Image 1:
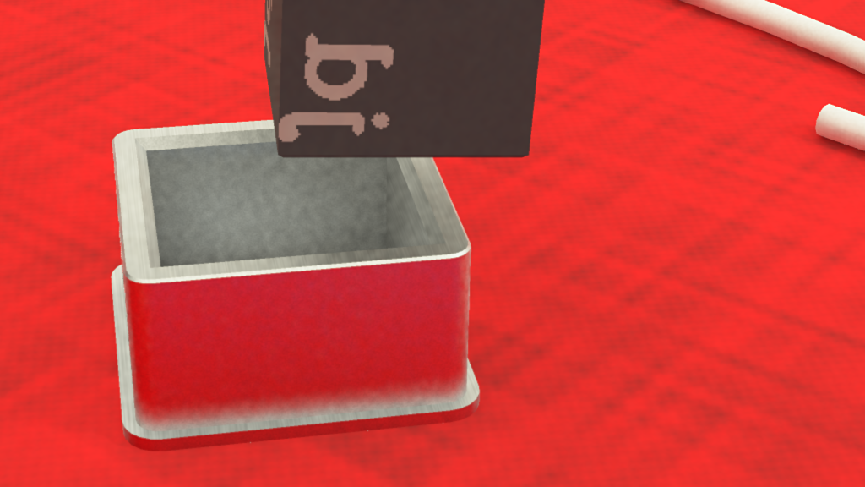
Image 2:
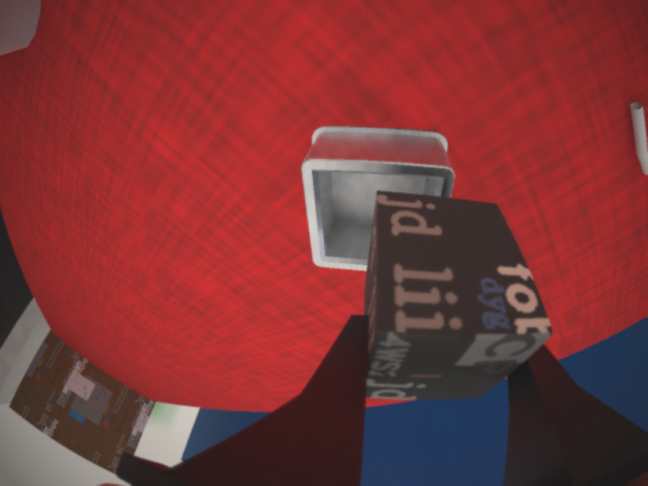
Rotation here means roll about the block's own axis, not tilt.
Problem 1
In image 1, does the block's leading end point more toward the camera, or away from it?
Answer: away
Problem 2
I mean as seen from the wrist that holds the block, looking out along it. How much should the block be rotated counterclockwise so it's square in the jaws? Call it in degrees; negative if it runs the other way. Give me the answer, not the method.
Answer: 1
